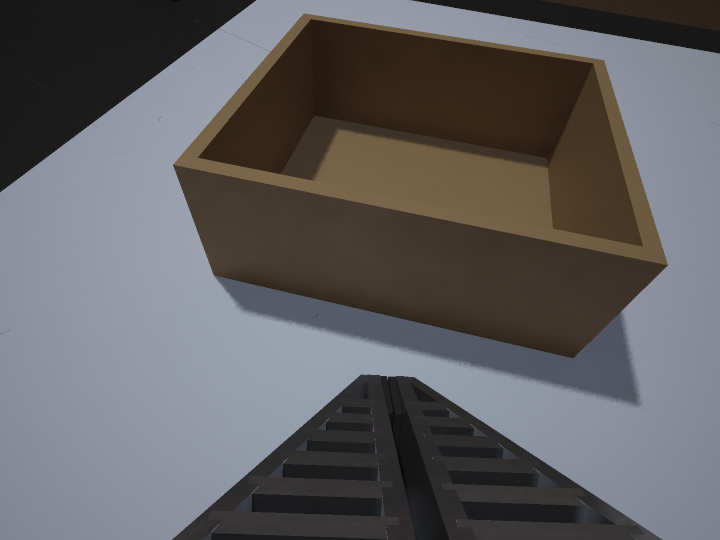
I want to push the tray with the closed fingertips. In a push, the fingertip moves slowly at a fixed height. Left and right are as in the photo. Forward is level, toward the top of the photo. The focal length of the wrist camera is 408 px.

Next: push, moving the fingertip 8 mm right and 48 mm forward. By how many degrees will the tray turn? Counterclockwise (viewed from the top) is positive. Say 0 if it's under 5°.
0

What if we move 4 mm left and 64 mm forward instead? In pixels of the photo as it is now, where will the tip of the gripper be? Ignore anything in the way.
(366, 214)
